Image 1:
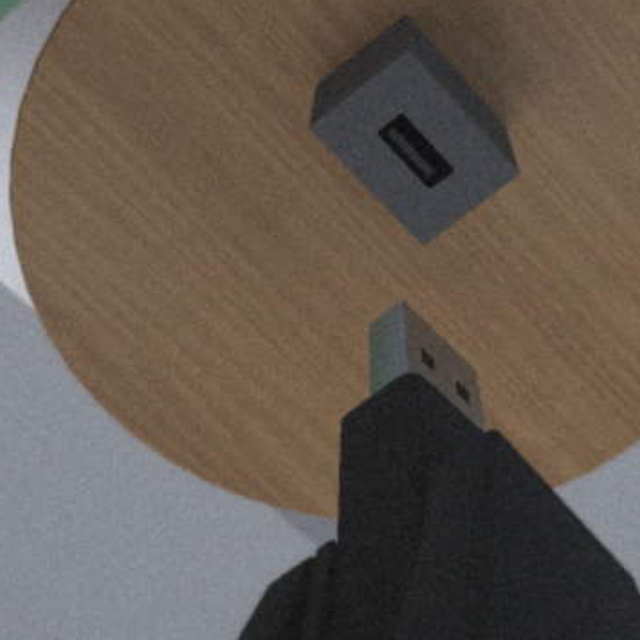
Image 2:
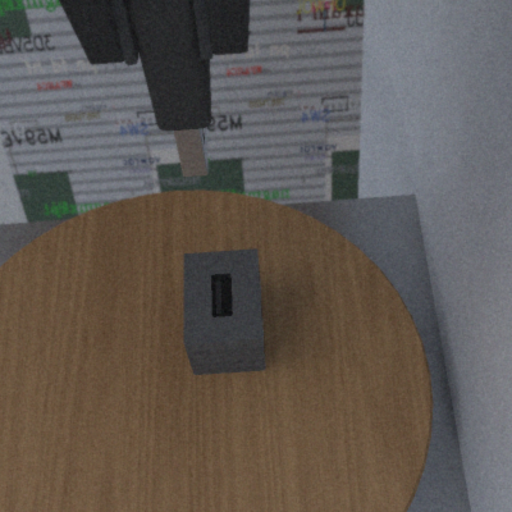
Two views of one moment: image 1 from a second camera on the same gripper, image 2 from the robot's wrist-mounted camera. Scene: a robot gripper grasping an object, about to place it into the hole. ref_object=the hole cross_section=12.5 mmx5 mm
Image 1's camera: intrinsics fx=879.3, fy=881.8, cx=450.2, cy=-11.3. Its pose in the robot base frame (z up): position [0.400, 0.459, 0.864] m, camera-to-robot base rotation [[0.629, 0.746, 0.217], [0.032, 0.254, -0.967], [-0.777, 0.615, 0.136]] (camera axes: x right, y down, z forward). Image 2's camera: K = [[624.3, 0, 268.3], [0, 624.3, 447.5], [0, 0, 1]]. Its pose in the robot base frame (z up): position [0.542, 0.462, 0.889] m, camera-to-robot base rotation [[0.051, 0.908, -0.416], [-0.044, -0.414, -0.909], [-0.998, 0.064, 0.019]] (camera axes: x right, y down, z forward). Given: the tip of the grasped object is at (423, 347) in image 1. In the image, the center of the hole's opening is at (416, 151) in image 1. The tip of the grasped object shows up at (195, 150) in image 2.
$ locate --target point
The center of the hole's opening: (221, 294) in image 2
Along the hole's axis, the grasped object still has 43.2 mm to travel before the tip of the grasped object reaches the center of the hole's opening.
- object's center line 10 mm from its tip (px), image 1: (430, 425)
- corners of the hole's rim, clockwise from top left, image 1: (375, 132), (402, 112), (455, 170), (429, 189)
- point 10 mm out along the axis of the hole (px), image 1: (418, 186)
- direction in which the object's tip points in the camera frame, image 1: [-0.09, -0.32, 0.94]
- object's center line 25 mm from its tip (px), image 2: (169, 16)
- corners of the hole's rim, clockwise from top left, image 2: (211, 274), (231, 273), (232, 315), (212, 317)
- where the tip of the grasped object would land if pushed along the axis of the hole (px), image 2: (221, 291)
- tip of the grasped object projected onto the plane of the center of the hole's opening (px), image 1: (411, 146)
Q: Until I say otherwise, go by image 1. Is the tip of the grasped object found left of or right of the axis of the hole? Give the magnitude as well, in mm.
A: left, 0.6 mm
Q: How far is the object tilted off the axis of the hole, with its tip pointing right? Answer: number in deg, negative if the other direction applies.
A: -1
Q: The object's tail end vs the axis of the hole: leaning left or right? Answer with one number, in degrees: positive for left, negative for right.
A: -1
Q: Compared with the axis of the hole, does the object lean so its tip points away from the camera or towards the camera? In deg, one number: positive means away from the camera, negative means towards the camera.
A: -2
